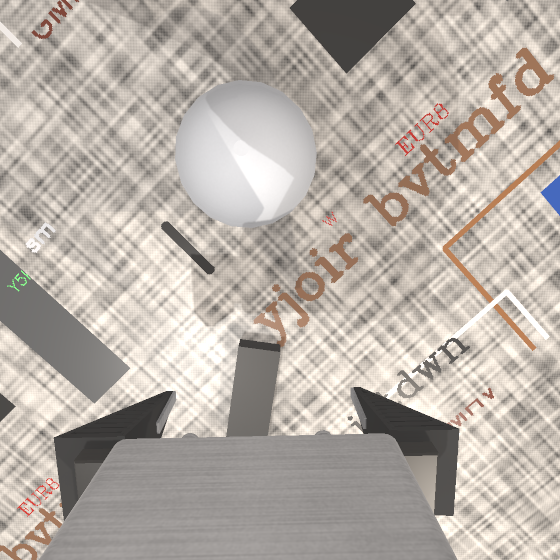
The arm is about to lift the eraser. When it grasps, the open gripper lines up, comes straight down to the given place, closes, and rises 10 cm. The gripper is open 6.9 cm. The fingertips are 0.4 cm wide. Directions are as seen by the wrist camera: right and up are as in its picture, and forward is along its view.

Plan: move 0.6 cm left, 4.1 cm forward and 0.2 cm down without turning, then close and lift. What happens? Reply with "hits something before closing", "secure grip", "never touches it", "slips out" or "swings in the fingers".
secure grip

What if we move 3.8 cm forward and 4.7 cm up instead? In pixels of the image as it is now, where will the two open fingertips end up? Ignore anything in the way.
[196, 277] and [337, 275]

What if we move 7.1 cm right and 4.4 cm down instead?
[356, 508] and [529, 504]
